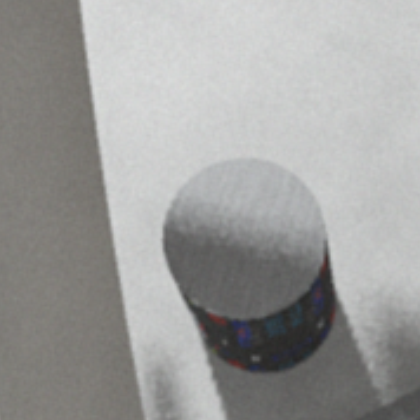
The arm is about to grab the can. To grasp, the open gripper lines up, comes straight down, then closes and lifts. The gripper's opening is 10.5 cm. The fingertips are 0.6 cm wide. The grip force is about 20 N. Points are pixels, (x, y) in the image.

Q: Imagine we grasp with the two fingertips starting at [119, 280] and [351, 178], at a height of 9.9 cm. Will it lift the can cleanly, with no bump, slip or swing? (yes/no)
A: yes
